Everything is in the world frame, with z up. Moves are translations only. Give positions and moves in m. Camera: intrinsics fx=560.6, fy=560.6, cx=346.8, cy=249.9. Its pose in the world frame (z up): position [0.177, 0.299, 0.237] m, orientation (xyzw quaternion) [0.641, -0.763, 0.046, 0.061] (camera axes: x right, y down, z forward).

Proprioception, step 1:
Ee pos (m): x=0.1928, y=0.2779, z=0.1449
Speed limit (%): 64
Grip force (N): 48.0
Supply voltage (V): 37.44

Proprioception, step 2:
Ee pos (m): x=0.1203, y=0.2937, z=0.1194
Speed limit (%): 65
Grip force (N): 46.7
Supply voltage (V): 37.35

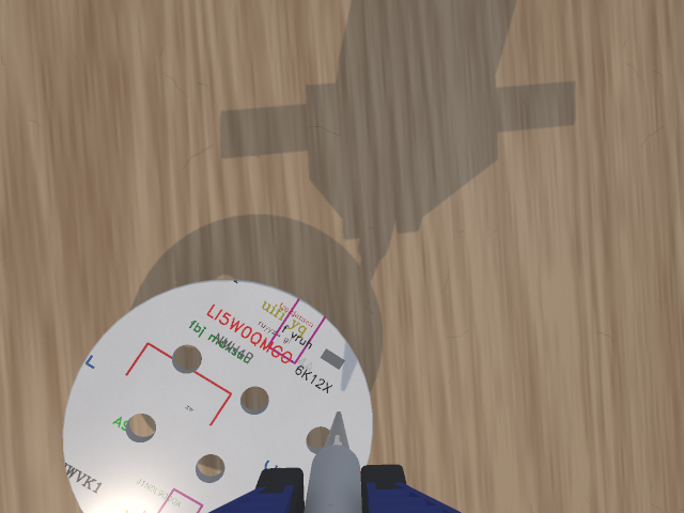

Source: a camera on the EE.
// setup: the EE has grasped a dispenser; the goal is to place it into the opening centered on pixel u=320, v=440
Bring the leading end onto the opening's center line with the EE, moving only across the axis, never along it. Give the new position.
x=0.1093, y=0.3008, z=0.1194
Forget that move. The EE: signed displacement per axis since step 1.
x=-0.0725, y=0.0158, z=-0.0255
